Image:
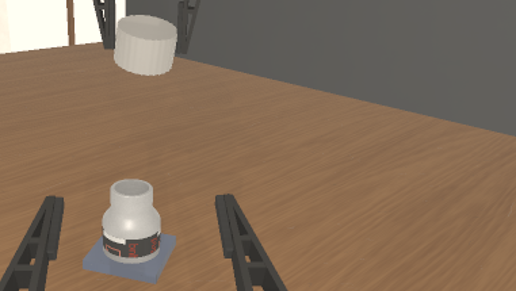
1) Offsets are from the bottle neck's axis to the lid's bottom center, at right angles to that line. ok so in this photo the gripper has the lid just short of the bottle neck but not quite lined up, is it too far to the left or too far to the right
too far to the right

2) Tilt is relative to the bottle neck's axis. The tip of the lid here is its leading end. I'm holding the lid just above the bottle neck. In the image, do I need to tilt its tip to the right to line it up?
Yes

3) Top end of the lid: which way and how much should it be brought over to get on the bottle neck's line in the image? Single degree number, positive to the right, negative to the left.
-6.8°

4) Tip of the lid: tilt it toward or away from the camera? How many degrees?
Toward, 14.3°
